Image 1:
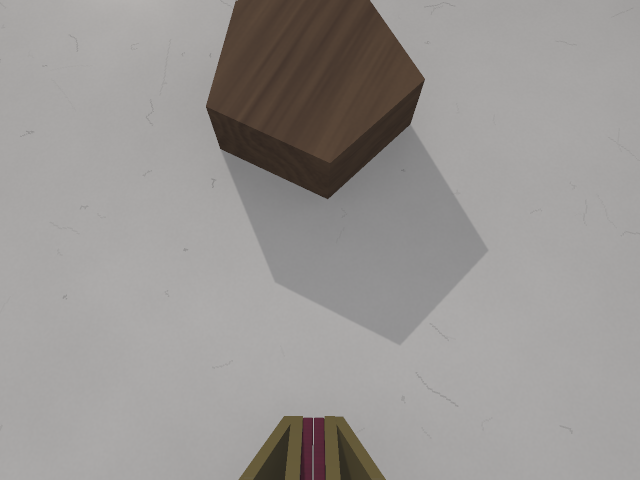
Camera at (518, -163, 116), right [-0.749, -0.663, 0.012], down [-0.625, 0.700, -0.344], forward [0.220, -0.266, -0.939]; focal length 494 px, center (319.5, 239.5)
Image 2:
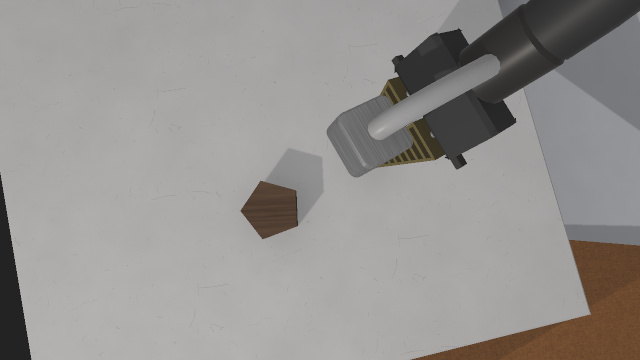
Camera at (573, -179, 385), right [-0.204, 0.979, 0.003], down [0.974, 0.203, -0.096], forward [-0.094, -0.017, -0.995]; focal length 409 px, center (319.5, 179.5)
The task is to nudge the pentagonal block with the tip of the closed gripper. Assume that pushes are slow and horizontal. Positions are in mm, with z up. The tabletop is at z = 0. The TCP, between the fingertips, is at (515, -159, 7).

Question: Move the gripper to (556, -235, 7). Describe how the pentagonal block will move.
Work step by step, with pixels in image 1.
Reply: The push goes from (313, 447) to (392, 101).
In image 1, it goes mostly up.
The center of mass is at (311, 88). Projected to the push's height, it's at (311, 94).
The push's line passes right of the center of mass.
Pushing up, right of the center of mass, turns it counterclockwise.
Answer: It slides, and turns counterclockwise by about 20° (seen from above).

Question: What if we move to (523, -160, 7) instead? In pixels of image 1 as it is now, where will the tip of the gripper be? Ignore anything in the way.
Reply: (290, 417)
